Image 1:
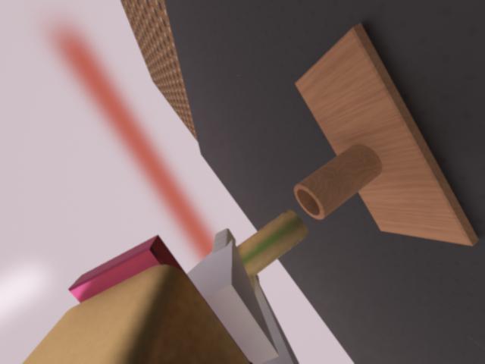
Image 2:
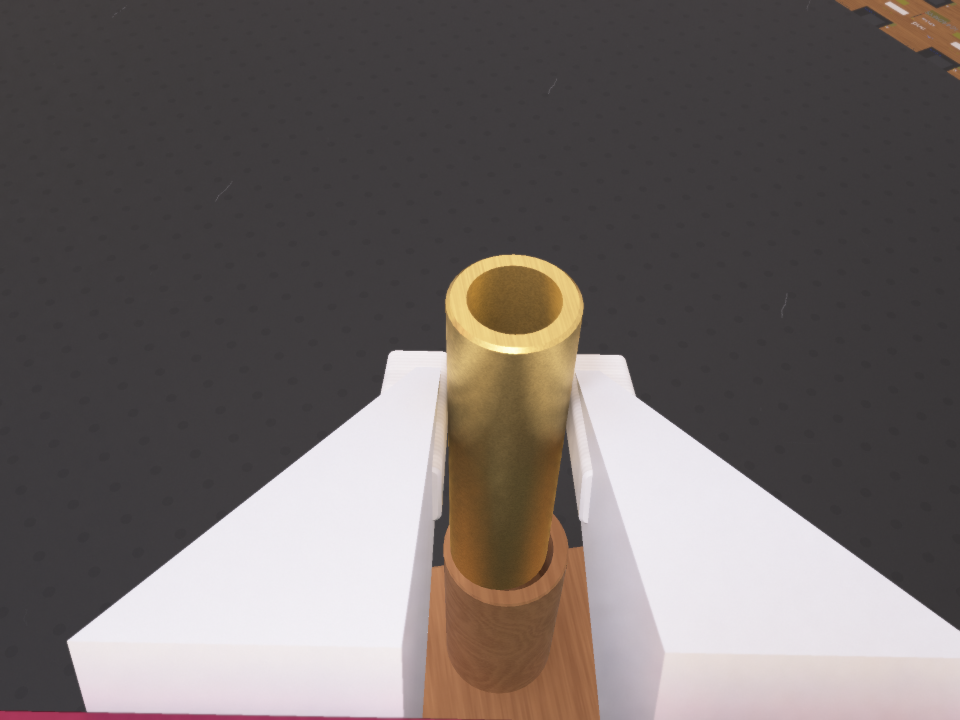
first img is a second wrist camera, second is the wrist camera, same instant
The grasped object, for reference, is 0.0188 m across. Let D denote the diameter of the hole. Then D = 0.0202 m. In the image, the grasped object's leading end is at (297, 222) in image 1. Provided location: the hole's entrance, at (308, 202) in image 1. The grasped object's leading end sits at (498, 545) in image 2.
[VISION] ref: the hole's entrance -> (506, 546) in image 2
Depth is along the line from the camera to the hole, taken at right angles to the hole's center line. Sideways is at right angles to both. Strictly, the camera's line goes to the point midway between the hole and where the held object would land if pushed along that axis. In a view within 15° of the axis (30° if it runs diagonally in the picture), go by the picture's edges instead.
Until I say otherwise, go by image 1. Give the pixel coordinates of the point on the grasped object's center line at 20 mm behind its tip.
(270, 242)
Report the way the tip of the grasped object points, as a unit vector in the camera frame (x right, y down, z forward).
[0.82, -0.54, 0.20]
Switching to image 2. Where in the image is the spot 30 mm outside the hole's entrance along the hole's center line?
(512, 470)
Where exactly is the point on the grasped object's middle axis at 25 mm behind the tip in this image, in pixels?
(503, 473)
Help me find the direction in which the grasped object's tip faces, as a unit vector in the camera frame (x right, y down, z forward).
[-0.02, 0.65, 0.76]
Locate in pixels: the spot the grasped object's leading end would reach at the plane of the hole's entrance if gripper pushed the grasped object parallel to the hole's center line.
(496, 582)
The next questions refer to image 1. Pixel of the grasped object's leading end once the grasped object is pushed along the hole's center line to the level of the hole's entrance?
(317, 207)
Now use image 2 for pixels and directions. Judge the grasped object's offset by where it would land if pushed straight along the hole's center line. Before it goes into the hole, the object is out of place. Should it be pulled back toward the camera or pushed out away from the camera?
Pushed out
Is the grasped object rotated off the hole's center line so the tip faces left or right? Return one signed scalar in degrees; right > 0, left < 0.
0
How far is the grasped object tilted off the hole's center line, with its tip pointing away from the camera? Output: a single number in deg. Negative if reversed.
-1
